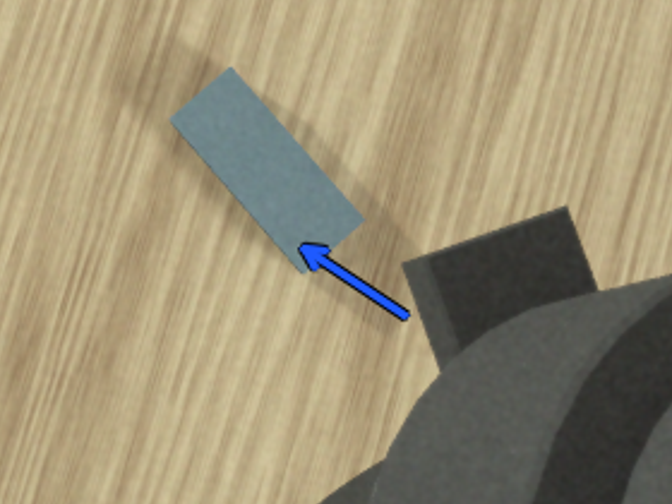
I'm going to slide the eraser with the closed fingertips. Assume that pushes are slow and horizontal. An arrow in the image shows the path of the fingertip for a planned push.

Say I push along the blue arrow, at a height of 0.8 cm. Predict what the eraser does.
It slides, and turns clockwise by about 10° (seen from above).
